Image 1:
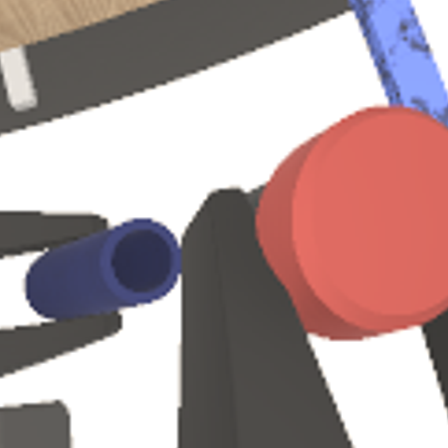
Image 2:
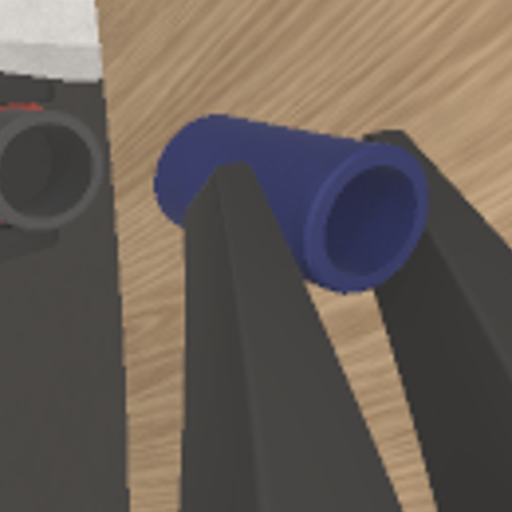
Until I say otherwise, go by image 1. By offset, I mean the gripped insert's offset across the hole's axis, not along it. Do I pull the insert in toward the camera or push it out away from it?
Pull it in toward the camera, 2 mm.

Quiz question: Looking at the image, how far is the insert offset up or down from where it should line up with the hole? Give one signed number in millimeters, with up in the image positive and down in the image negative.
+6 mm

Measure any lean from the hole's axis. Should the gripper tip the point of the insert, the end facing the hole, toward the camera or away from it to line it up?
Toward the camera

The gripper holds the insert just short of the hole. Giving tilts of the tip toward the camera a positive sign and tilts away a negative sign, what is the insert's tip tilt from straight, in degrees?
-7°
